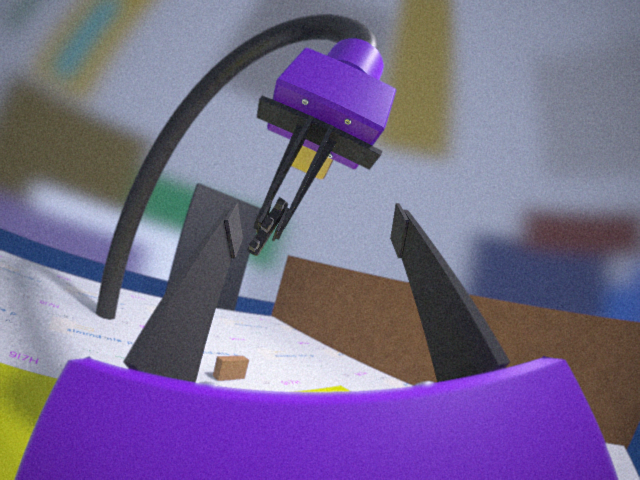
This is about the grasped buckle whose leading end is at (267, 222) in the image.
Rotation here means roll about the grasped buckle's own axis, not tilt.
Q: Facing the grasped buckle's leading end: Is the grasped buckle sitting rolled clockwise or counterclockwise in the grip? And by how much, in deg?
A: clockwise, 7°

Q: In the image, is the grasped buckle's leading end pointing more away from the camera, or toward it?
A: toward

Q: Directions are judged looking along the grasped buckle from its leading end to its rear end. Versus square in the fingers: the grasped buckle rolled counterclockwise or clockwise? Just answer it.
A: clockwise
